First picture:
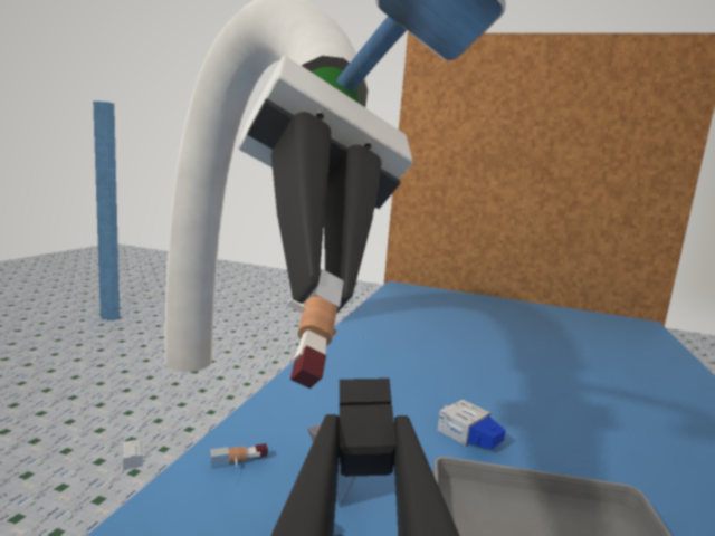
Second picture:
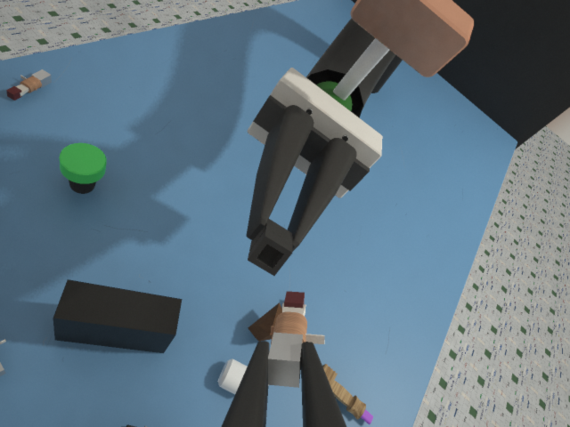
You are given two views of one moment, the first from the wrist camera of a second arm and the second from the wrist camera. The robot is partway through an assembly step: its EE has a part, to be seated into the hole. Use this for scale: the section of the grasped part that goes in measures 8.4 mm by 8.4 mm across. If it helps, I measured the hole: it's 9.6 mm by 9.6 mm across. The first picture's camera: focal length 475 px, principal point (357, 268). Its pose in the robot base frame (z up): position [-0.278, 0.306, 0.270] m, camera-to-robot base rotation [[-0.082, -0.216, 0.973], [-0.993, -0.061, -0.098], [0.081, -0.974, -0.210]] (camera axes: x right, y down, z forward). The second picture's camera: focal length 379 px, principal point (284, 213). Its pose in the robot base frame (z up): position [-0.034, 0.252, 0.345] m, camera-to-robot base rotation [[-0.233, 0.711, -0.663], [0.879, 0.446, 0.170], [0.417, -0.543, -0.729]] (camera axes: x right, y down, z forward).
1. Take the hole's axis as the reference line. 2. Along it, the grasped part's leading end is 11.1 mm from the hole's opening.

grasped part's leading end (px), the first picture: (306, 379)
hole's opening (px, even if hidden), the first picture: (363, 393)
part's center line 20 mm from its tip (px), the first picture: (315, 335)
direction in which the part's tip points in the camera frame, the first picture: [-0.09, 0.65, -0.75]
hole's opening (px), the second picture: (269, 256)
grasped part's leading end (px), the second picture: (295, 299)
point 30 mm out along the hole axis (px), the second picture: (266, 291)
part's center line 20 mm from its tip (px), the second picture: (291, 323)
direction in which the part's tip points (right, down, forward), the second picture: [0.11, -0.30, 0.95]
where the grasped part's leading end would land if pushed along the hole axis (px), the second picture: (295, 286)
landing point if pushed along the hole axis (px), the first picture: (304, 407)
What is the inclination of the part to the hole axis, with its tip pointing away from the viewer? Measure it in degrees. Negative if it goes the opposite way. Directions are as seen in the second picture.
4
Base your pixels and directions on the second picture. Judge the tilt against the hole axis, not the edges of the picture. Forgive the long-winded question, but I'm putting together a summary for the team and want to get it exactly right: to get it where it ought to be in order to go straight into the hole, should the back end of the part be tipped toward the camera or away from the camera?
Away
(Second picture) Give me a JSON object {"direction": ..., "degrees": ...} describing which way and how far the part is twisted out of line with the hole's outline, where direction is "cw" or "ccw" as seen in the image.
{"direction": "ccw", "degrees": 34}
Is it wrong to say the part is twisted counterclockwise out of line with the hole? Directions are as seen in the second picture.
No
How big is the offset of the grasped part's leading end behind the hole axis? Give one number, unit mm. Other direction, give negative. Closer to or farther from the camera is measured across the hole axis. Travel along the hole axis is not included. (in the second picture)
16.4
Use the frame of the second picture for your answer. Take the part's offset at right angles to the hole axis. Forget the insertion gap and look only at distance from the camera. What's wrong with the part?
Too far from the camera.
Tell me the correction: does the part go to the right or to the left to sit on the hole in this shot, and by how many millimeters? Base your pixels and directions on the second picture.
To the left, 12.7 millimeters
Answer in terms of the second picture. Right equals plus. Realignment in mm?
-12.7 mm
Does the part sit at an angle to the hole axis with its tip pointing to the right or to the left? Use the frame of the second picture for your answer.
right
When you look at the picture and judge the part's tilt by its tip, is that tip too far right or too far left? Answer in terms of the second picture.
The tip is too far right.
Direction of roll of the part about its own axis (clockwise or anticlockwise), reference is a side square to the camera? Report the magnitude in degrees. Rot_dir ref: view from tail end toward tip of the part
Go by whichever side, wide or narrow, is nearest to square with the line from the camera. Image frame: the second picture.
anticlockwise, 7°
